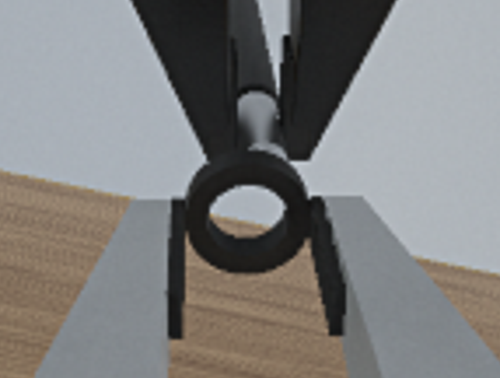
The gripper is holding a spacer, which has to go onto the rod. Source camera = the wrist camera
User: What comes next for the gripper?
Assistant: Shift the spacer 4 mm right. Then slide it straight on.
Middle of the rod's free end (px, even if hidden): (264, 168)
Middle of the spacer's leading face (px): (246, 203)
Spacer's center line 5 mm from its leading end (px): (247, 218)
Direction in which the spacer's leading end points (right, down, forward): [-0.01, -0.39, 0.92]
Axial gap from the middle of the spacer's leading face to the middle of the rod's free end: 13 mm
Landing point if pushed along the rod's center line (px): (242, 167)
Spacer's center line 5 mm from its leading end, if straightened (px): (247, 218)
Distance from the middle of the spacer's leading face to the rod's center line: 4 mm
